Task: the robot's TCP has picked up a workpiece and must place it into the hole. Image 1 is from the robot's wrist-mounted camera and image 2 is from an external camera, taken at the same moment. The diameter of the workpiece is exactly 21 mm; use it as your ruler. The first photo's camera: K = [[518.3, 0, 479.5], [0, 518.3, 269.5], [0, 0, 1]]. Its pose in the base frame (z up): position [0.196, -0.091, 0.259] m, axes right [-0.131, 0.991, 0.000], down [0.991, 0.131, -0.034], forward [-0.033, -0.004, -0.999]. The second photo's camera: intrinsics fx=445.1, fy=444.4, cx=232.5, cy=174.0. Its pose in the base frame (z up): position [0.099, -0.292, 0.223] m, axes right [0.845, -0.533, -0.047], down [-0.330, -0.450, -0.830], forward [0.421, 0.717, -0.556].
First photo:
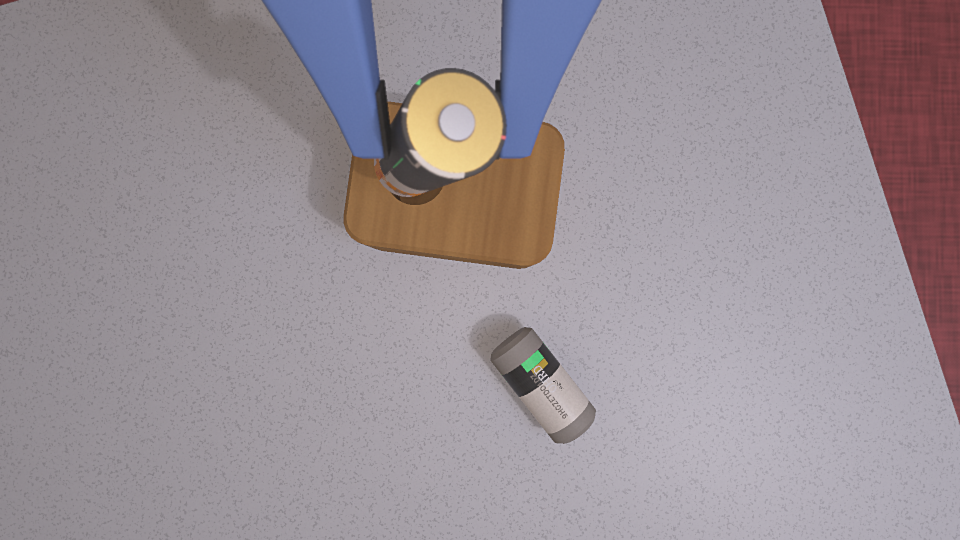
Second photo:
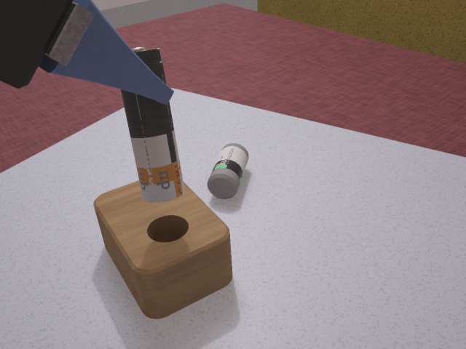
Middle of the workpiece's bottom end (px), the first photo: [406, 164]
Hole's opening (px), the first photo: [415, 175]
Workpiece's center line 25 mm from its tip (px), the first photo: [419, 154]
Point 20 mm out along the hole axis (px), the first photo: [407, 162]
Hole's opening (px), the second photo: [167, 228]
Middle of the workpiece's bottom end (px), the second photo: [164, 195]
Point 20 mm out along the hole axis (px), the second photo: [162, 197]
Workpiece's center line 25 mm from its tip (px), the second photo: [154, 146]
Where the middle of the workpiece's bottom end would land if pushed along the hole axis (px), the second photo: [169, 227]
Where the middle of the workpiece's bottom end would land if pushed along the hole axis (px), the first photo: [415, 177]
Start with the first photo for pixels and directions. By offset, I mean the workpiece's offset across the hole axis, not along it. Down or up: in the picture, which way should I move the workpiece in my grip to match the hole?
up
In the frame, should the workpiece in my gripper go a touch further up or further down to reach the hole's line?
up
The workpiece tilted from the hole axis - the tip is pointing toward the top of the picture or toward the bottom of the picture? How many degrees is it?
7° up
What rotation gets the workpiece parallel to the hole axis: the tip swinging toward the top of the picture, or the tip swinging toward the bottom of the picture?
Down
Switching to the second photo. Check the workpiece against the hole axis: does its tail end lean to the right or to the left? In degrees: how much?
1° left
